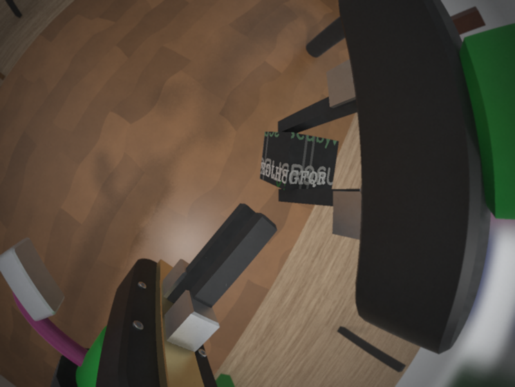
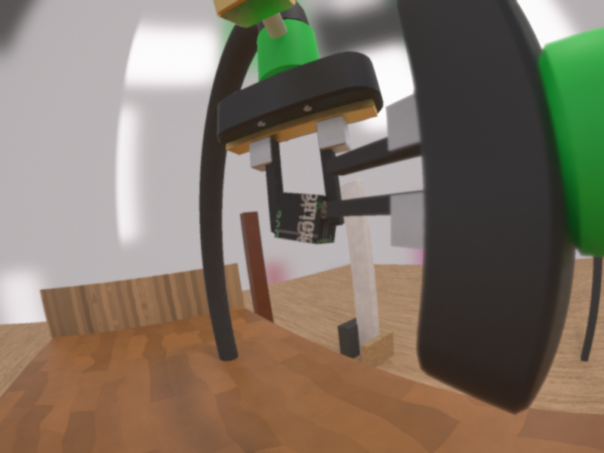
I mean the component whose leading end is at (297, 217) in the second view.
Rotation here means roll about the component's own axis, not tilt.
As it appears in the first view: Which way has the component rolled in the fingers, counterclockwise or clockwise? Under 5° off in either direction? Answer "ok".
Clockwise

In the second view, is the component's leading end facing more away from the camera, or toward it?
Toward

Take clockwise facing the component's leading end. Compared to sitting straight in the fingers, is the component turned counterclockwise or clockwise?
Clockwise

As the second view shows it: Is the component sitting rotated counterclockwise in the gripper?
No
